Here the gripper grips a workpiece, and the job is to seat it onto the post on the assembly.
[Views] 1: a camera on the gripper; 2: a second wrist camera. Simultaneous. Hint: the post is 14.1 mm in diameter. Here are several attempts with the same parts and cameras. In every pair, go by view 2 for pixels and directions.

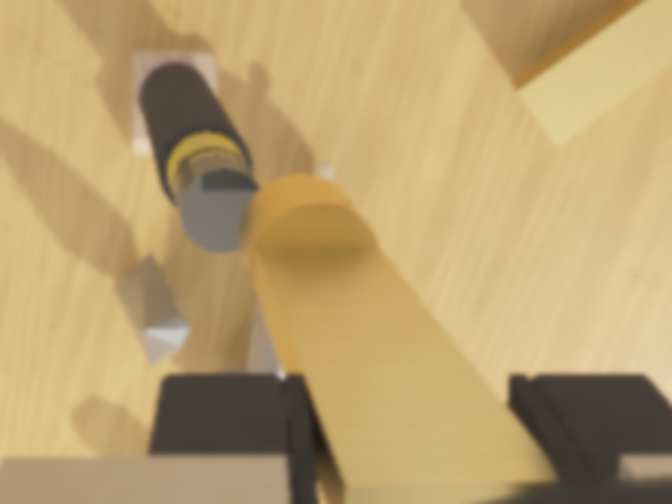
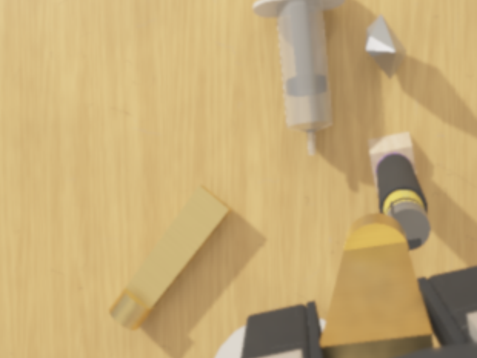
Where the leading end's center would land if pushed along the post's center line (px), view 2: (375, 233)
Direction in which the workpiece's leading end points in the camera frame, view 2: [0.13, -0.26, 0.96]

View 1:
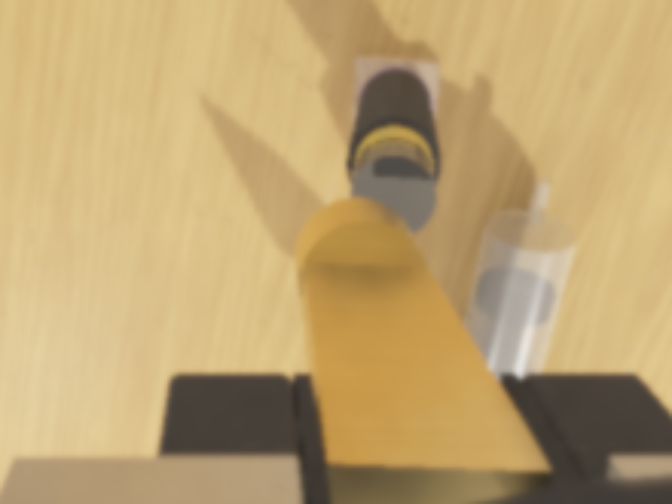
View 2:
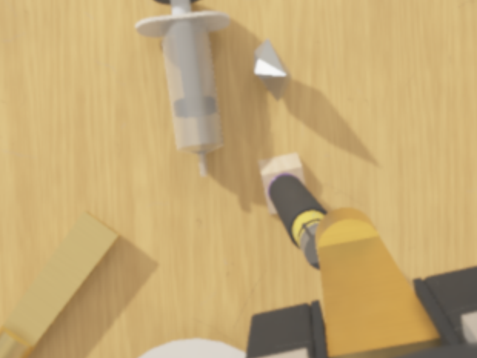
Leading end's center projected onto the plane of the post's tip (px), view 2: (337, 227)
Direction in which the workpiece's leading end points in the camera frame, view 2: [0.00, -0.30, 0.95]
